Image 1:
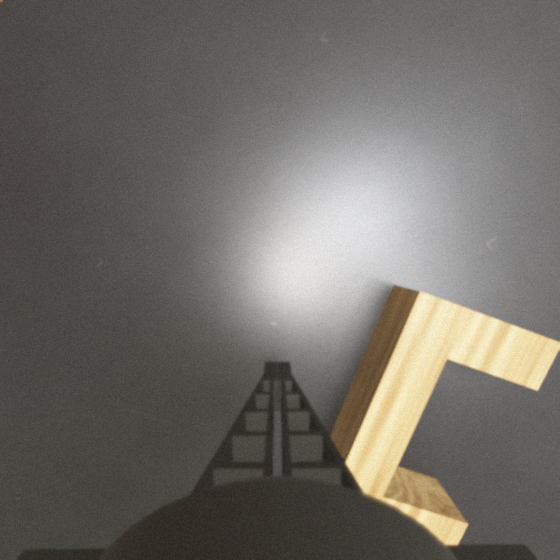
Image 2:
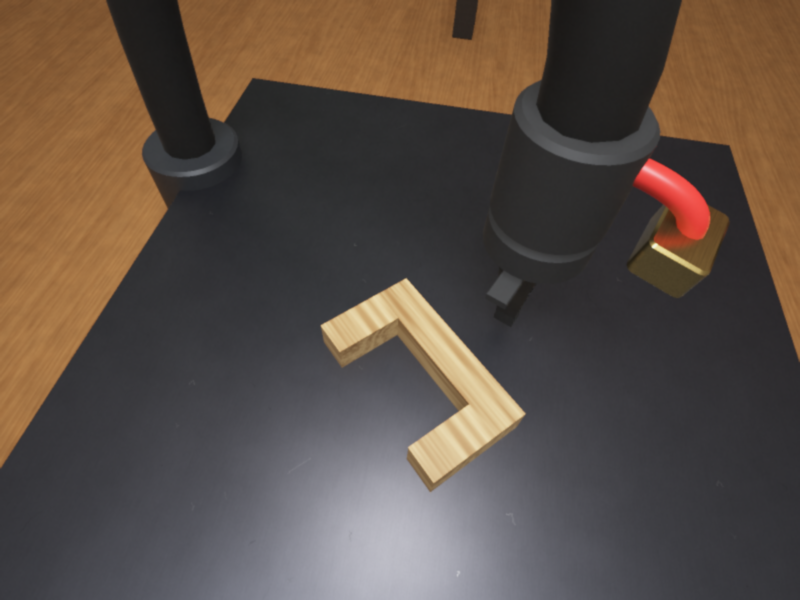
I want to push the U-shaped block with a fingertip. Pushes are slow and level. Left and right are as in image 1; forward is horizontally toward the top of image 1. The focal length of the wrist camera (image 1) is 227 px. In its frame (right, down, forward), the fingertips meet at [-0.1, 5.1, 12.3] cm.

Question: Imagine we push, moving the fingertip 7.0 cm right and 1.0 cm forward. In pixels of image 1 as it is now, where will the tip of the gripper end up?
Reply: [407, 356]

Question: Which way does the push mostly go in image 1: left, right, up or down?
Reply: right

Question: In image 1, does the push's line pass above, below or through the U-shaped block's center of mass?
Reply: Above it

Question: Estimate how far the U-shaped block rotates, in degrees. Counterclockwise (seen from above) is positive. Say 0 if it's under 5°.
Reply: -17

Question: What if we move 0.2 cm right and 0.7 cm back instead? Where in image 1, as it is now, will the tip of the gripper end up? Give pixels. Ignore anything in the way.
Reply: [281, 387]
